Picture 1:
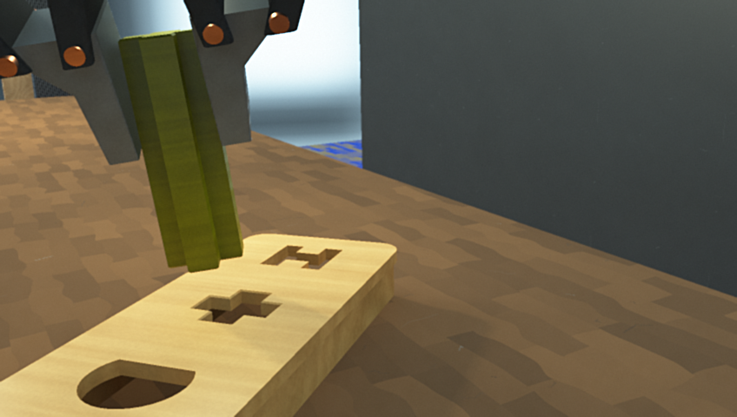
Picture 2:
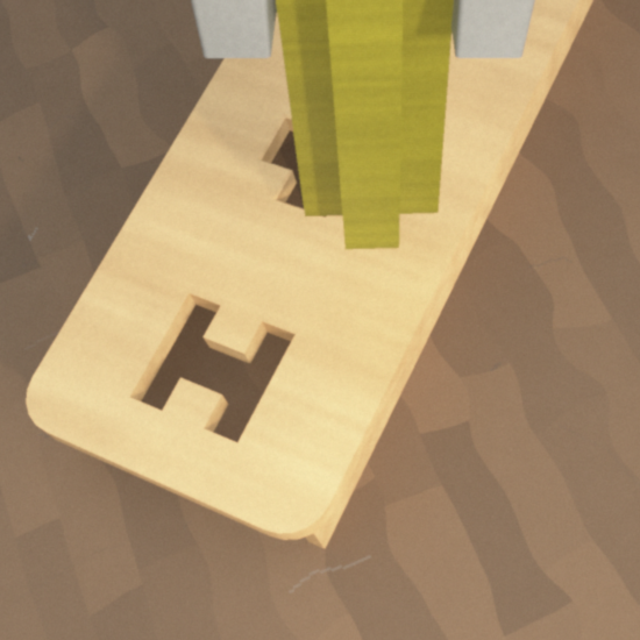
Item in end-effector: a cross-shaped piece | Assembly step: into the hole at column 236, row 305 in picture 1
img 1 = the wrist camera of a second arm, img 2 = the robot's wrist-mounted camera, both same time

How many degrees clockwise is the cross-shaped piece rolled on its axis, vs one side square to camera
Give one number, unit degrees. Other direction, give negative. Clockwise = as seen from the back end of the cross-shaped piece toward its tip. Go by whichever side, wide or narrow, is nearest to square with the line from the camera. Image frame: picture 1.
9

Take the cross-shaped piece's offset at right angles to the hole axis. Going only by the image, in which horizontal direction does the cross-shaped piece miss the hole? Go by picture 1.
Leftward

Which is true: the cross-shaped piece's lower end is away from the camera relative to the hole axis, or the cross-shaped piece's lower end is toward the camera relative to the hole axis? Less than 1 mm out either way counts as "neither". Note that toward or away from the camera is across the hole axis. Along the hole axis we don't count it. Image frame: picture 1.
Away

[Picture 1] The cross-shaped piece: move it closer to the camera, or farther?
Closer

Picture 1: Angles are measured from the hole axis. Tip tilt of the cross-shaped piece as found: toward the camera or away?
As found, the tip is tilted 2° away from the camera.

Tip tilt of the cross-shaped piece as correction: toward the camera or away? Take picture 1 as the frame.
As correction, the tip should be tilted 2° toward the camera.

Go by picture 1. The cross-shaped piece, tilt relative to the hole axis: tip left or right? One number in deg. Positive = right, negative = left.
6

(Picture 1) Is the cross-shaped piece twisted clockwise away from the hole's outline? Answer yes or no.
No

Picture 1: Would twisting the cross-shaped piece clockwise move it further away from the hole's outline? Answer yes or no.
No

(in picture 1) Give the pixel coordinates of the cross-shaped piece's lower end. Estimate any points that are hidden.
(207, 258)

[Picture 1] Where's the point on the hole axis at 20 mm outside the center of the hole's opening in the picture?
(231, 233)

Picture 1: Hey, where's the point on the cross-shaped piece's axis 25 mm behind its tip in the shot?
(189, 172)

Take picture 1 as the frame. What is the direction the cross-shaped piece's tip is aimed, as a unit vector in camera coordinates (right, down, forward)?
[0.12, 0.94, 0.31]

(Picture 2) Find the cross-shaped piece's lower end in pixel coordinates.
(371, 195)

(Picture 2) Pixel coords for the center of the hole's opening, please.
(328, 155)

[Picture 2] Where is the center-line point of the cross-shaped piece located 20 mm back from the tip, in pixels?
(368, 104)

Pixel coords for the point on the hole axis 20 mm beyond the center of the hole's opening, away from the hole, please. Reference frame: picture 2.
(306, 74)

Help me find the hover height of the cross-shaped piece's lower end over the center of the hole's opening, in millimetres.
9 mm

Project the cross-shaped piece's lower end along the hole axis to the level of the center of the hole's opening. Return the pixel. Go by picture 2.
(377, 226)

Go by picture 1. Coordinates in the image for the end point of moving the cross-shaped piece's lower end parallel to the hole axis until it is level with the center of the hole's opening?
(209, 288)

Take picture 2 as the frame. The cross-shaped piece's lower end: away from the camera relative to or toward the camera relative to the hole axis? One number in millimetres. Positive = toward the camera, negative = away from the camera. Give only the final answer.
16
